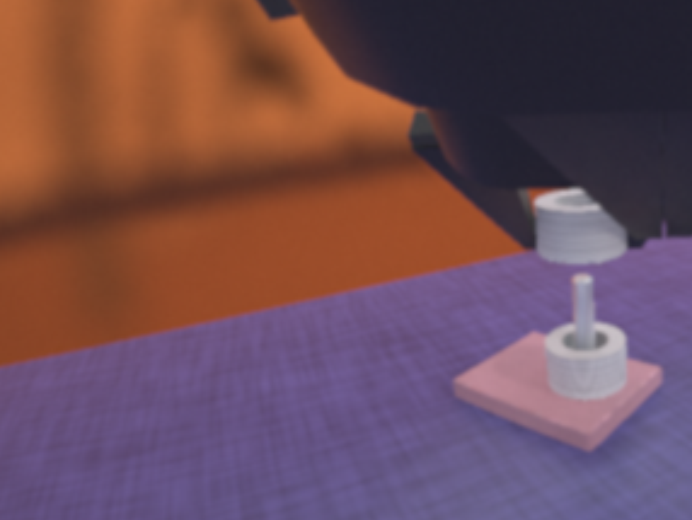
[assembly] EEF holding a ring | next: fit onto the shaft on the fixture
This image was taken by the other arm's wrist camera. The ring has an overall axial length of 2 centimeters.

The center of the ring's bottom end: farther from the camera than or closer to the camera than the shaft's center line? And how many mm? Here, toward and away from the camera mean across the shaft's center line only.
Hard to tell from this view: probably between 13.0 mm closer and 0.0 mm. I'd look again from closer, or from another side.

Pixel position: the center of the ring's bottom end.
(582, 248)

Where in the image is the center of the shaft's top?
(581, 276)

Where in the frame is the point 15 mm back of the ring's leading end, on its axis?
(580, 212)

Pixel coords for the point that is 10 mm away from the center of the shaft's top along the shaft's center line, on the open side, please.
(580, 254)

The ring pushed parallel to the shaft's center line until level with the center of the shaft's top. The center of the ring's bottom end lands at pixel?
(583, 284)
